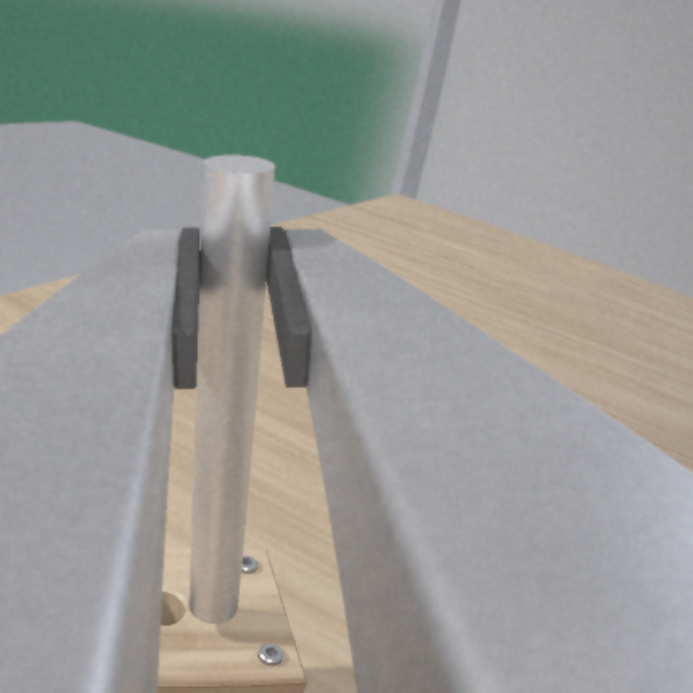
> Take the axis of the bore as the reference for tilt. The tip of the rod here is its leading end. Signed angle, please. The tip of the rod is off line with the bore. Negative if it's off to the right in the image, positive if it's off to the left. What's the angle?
-7°
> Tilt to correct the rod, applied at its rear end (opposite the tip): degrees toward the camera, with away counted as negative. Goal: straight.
-4°
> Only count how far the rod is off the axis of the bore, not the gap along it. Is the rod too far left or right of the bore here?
right
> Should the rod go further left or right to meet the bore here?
left
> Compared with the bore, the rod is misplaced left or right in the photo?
Right
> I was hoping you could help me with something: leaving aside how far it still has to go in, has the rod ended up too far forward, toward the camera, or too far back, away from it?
forward
